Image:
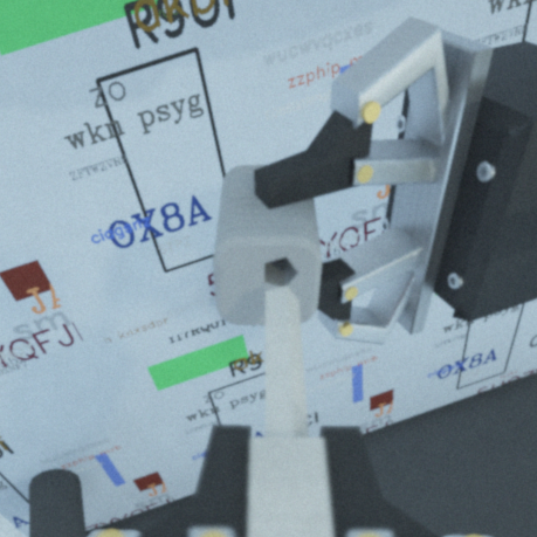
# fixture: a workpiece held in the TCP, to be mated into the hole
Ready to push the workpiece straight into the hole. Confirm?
Yes. It's lined up and straight, so push it straight in.
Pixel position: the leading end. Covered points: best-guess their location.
(280, 299)
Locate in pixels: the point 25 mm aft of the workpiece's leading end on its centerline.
(282, 368)
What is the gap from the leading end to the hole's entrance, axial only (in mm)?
11.5
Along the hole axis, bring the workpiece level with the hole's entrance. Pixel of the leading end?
(279, 273)
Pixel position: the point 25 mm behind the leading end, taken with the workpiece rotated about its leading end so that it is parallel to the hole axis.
(282, 368)
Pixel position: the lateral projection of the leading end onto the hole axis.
(280, 299)
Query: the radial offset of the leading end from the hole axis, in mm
0.0
